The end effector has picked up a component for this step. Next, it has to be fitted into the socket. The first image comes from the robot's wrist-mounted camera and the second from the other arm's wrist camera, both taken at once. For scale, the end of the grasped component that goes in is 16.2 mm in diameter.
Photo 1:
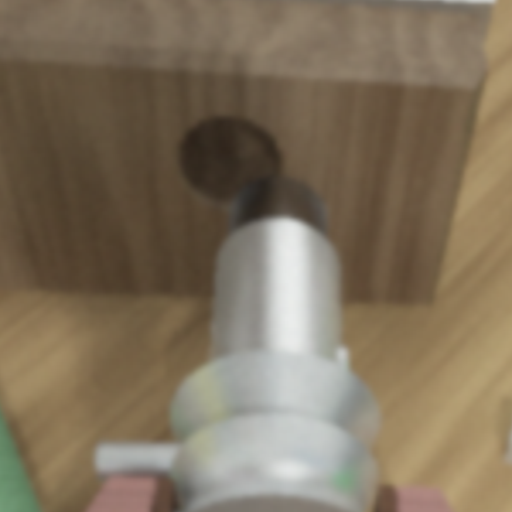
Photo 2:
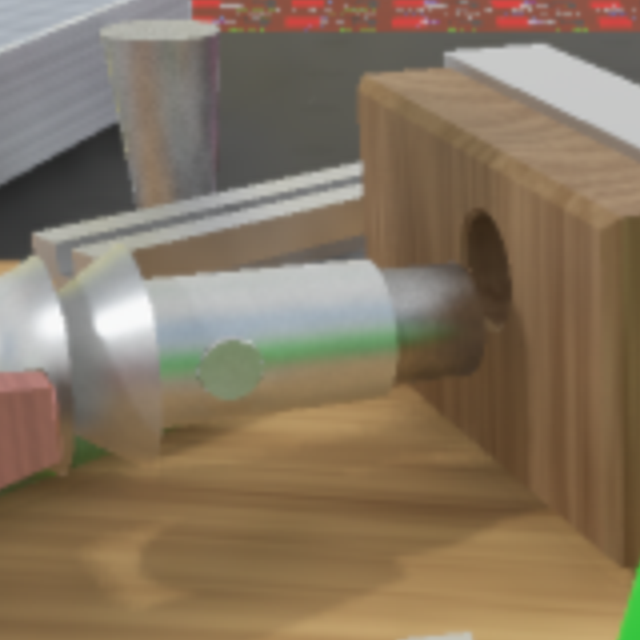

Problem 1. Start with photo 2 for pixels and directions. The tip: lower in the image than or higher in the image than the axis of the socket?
lower
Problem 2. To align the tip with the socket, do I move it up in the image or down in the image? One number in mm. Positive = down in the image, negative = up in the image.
-6.5
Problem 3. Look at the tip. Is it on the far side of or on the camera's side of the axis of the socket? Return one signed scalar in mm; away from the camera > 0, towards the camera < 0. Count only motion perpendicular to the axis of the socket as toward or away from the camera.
-6.3
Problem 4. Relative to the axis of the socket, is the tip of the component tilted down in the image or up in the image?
down
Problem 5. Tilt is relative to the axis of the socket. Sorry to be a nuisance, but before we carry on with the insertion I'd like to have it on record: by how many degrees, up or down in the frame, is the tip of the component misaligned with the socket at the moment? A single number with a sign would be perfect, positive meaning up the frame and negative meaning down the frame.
-3°
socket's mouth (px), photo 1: (229, 165)
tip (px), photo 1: (278, 216)
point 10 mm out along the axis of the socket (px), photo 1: (228, 206)
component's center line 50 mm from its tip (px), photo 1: (275, 453)
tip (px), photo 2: (463, 318)
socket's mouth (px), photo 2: (485, 269)
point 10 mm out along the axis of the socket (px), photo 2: (419, 279)
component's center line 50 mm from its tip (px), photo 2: (90, 361)
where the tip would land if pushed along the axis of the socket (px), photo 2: (509, 311)
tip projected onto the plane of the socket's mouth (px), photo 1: (278, 188)
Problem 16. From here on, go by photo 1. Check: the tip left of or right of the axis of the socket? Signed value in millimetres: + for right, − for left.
8.2
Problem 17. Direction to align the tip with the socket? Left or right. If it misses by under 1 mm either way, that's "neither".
left
